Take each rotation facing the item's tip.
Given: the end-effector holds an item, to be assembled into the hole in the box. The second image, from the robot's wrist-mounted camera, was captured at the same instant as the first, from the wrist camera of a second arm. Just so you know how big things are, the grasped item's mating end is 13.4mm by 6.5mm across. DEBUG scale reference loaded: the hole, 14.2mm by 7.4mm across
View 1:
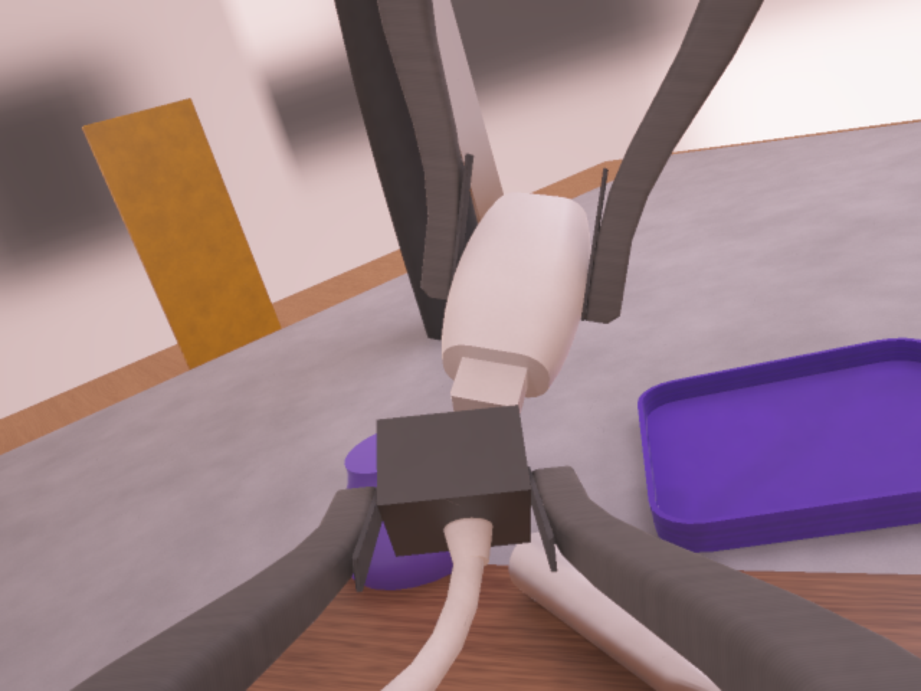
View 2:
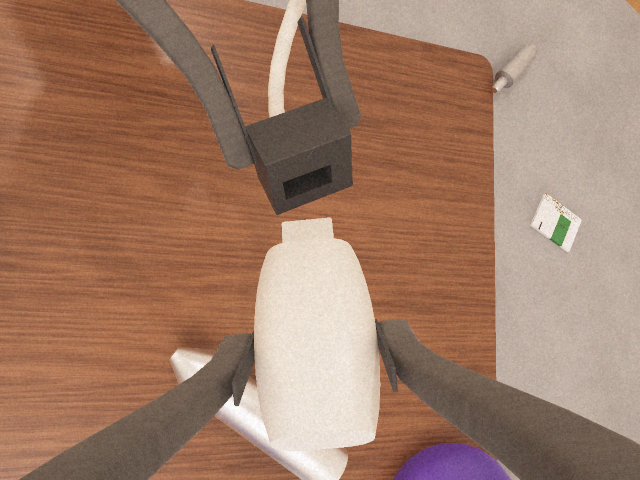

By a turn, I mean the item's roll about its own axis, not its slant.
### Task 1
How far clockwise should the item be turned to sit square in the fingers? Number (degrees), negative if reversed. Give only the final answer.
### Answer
0
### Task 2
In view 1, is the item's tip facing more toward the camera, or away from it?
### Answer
toward
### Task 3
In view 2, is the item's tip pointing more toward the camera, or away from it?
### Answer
away
